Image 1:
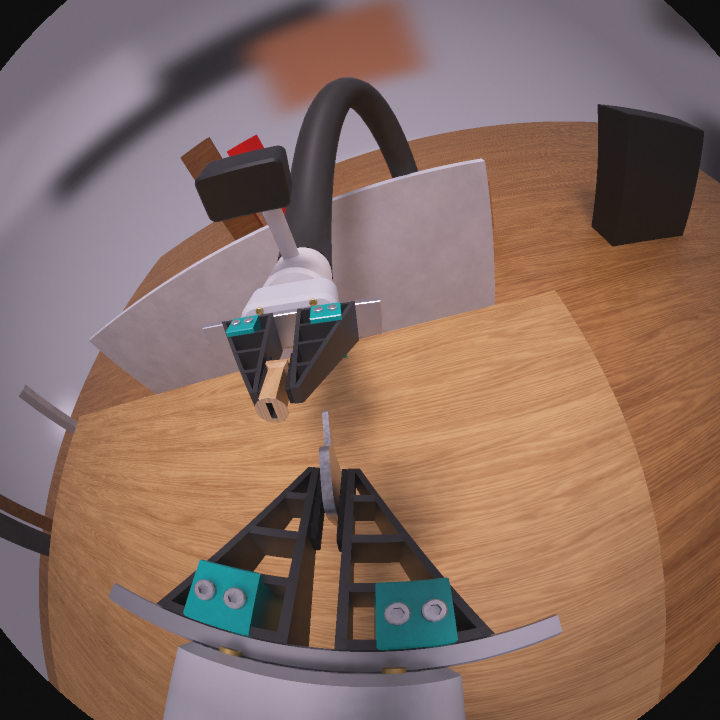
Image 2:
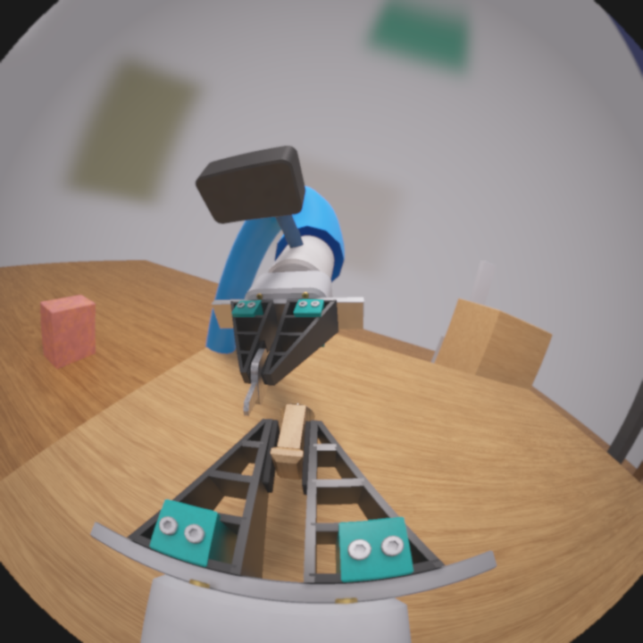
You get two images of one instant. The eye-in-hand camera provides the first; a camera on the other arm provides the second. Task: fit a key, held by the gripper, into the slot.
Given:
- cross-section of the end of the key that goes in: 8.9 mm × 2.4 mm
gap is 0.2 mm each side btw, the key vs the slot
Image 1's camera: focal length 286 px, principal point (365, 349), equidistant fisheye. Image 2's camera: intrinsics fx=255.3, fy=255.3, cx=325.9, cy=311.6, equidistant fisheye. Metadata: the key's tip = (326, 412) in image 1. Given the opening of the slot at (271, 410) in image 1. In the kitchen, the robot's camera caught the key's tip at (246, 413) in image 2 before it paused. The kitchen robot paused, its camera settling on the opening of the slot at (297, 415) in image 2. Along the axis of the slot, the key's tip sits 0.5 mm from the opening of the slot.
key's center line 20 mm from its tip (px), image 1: (330, 455)
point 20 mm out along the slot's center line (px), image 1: (262, 448)
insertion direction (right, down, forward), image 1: [-0.06, -0.55, 0.83]
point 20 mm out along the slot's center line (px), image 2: (302, 383)
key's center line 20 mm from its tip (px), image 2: (255, 389)
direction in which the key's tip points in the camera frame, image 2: [0.03, 0.29, -0.96]
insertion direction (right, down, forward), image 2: [-0.05, 0.46, -0.89]
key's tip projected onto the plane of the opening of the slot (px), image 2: (245, 414)
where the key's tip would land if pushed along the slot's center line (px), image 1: (326, 411)
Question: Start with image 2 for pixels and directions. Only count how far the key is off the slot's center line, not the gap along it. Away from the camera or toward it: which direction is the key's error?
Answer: Away from the camera.
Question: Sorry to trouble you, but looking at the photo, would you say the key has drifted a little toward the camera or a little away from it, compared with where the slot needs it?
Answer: away
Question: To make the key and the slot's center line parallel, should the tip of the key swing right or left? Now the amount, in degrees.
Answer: 1 deg left
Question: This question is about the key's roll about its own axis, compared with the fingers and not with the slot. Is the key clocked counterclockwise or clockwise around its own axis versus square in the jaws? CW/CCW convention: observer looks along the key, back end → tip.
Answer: counterclockwise
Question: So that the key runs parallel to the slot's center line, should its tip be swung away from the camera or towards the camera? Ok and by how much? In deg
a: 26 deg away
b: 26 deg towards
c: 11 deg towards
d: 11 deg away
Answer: d
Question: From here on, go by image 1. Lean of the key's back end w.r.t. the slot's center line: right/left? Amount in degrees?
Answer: 7 deg right
